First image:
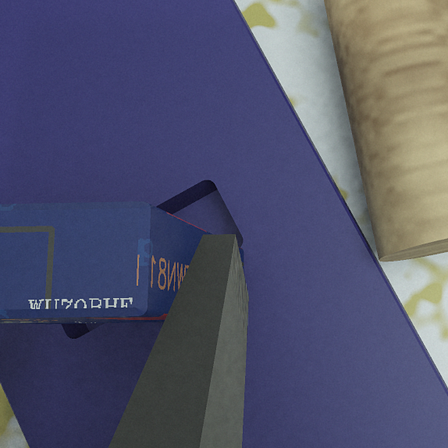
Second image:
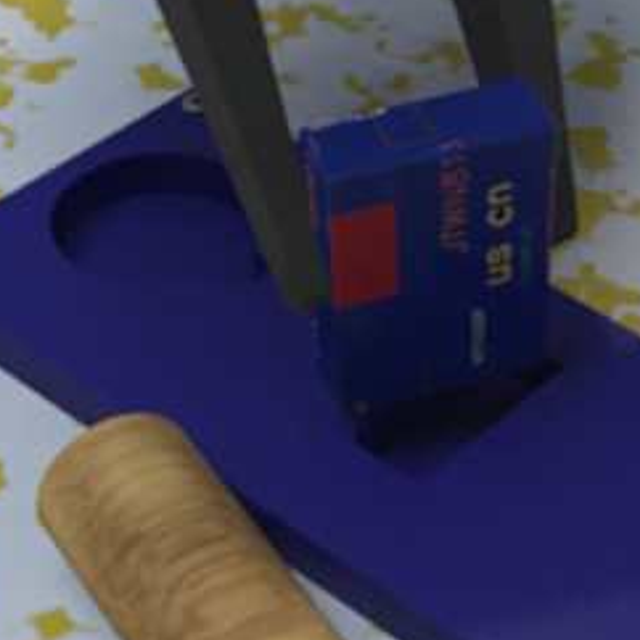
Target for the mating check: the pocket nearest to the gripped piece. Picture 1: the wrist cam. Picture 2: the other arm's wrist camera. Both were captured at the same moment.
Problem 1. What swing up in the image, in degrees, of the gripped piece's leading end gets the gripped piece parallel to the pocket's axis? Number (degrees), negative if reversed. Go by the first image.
1

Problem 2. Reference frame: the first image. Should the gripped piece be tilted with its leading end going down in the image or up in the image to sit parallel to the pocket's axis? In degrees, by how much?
up, 1°

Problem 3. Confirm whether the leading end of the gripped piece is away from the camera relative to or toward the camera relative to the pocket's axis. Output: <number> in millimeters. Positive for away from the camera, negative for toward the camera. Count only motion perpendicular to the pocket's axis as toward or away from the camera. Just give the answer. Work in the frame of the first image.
-3.4

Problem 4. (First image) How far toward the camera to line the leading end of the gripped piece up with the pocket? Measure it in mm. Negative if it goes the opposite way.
-3.4

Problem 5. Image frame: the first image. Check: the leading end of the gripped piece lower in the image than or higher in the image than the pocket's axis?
lower

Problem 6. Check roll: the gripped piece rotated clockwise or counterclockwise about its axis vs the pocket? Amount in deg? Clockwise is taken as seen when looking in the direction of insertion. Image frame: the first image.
clockwise, 28°

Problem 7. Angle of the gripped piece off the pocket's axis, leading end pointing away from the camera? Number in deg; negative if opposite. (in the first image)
2

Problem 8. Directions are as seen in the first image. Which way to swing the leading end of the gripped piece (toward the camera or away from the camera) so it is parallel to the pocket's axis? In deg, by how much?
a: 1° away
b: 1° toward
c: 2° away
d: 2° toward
d

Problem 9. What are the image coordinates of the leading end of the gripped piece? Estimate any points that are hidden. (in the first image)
(146, 285)

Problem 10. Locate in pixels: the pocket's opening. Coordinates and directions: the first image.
(141, 258)

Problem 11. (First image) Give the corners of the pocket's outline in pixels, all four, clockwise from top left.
(36, 272), (210, 176), (246, 244), (69, 342)

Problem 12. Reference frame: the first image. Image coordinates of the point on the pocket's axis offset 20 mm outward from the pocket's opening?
(82, 247)

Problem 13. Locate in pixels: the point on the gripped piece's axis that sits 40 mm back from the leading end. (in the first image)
(10, 263)

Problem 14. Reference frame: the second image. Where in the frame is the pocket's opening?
(460, 402)

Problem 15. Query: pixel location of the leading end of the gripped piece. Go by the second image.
(432, 366)

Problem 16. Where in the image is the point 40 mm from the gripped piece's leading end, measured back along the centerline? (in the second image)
(428, 146)

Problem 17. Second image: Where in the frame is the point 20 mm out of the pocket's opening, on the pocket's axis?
(464, 298)

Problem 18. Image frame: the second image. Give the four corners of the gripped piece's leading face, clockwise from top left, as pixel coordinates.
(323, 370), (514, 319), (540, 362), (346, 416)

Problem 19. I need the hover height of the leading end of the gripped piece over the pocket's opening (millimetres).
3.7 mm

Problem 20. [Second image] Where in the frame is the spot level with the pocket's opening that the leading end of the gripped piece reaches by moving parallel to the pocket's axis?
(432, 385)

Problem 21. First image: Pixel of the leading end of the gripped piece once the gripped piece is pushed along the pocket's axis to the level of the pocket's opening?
(155, 286)

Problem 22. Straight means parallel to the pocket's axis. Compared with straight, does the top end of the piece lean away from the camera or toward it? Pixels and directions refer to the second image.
toward

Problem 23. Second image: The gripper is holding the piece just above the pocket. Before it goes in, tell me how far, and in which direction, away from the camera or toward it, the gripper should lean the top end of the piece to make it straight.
2 degrees, away from the camera
